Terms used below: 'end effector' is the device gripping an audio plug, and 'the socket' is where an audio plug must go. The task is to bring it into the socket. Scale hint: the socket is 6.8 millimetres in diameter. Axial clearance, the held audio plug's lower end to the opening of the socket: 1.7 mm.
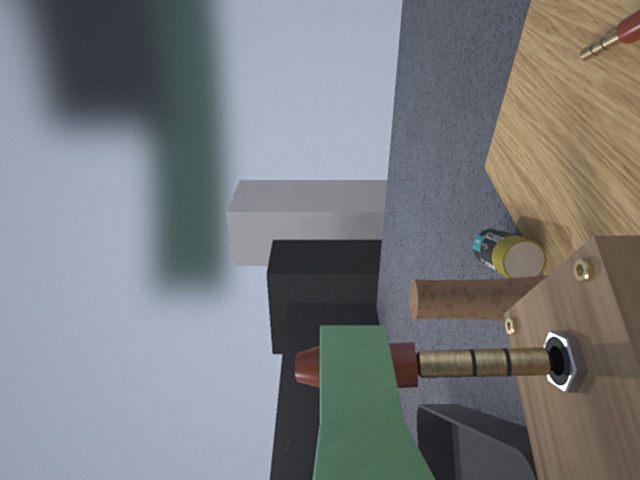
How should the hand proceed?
Swing the audio plug's rear end 10° towards the camera, pivoting on its tip. Then guide it straight in.

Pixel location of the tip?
[549, 360]

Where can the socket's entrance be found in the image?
[556, 360]

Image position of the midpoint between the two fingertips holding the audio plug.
[351, 356]

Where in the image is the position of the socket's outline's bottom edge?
[558, 376]

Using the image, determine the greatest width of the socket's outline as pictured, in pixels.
31

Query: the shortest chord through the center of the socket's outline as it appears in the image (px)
15

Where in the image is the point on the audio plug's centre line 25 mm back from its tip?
[437, 363]

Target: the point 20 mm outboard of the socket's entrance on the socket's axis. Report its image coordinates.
[469, 360]

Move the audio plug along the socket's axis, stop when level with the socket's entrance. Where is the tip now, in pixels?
[556, 360]

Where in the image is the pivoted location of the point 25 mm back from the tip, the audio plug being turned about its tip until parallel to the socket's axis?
[440, 360]
